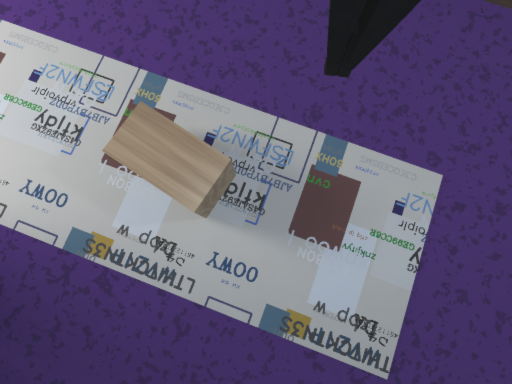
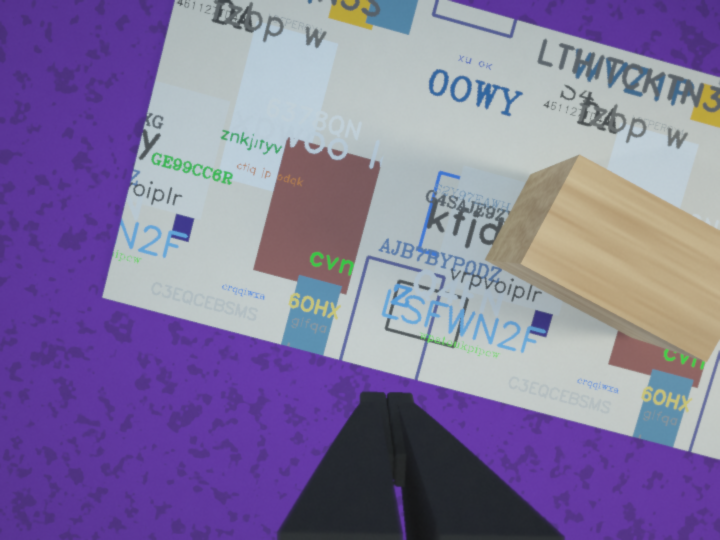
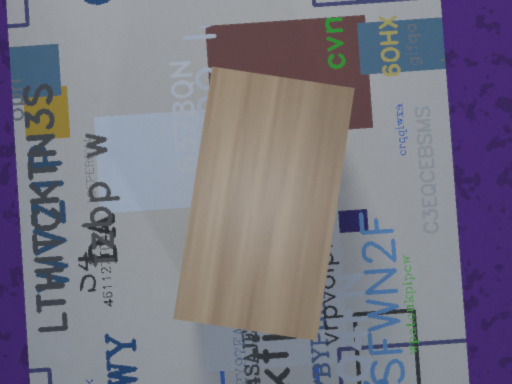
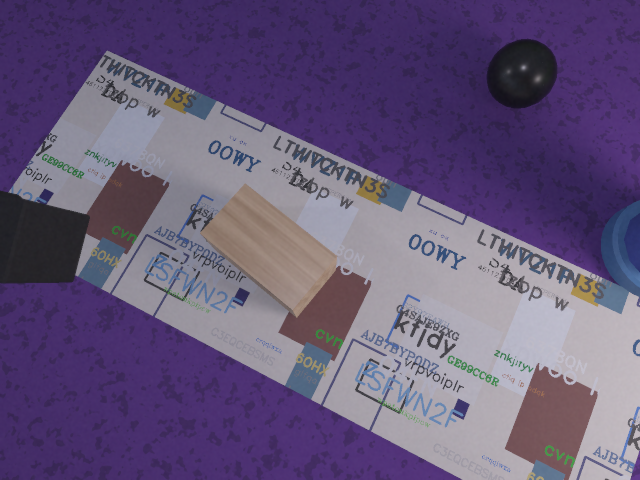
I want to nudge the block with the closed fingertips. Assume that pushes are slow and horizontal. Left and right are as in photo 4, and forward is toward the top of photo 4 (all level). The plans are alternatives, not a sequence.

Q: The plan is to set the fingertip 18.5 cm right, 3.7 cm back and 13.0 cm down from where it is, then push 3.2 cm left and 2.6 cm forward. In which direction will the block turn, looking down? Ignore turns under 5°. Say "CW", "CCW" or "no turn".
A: no turn

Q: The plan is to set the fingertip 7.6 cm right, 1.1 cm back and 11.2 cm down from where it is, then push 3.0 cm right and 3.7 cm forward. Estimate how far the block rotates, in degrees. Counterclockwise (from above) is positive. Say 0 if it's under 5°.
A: -26

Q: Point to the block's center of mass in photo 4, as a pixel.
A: (271, 253)
